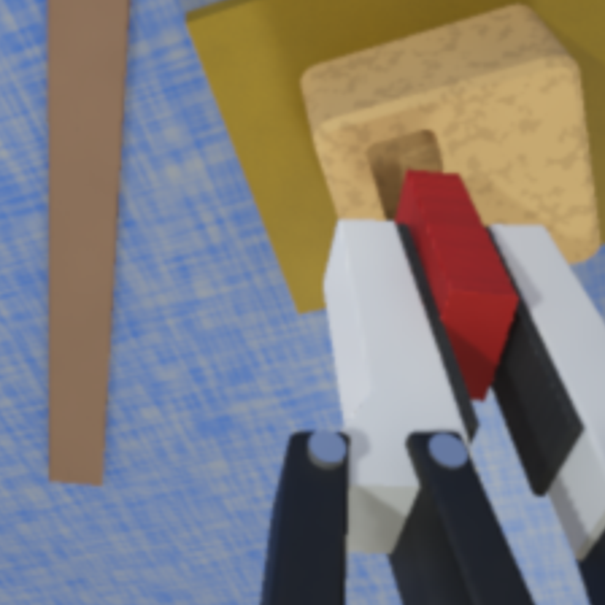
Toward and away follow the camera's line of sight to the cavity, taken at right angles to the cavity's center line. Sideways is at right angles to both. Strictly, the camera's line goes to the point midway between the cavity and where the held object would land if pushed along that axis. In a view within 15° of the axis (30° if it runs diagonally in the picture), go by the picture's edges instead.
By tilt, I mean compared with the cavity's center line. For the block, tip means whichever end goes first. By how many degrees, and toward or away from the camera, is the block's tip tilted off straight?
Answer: 6 degrees, away from the camera.
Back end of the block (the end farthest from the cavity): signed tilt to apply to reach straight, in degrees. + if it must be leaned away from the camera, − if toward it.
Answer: 6°
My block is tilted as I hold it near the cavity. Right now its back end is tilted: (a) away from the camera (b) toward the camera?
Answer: b
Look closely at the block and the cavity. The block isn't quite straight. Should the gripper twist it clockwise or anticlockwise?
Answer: anticlockwise
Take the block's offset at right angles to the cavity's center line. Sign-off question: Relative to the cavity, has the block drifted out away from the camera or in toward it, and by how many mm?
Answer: Out away from the camera, 2.0 mm
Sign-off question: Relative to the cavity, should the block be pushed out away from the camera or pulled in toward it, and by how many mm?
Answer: In toward the camera, 2.0 mm
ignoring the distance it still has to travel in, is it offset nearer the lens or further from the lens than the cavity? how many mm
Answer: further from the lens, 2.0 mm
